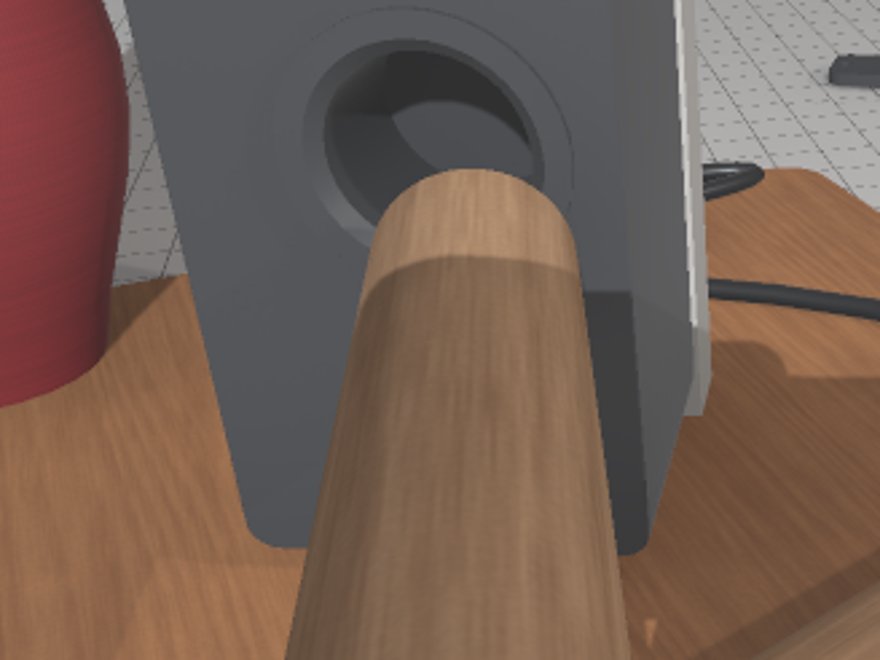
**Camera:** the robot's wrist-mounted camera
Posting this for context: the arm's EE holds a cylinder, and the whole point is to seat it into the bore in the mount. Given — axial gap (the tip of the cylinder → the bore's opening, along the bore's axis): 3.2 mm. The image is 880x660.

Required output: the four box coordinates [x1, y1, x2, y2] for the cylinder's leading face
[370, 168, 577, 354]
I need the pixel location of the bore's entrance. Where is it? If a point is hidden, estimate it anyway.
(423, 158)
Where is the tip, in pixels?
(475, 264)
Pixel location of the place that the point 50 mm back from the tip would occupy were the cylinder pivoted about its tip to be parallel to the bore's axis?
(334, 481)
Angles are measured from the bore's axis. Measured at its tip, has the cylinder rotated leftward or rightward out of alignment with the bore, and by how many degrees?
Leftward, 14°
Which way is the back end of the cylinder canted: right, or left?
It's canted right.
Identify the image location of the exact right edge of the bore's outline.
(527, 159)
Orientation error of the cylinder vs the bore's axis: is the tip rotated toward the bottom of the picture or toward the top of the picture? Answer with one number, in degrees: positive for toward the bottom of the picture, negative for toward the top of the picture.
+1
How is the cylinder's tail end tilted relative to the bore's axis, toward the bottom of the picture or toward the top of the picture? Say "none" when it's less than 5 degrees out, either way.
none
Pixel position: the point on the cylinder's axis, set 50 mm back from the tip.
(469, 463)
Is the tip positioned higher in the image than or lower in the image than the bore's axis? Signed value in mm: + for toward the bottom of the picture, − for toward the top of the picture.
+12.6
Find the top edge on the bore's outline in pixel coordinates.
(407, 55)
